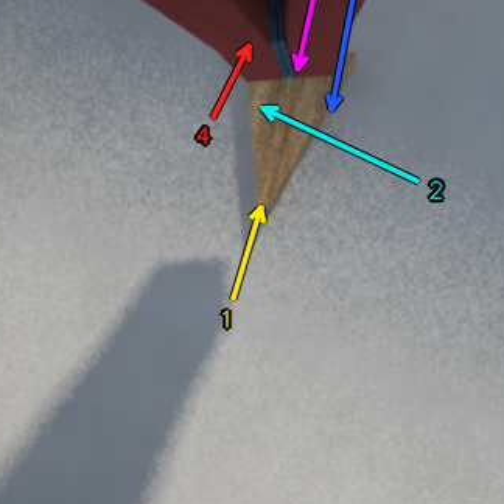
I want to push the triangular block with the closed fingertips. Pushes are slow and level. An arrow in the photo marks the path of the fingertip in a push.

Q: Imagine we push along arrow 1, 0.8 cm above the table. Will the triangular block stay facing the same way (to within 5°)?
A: Yes.
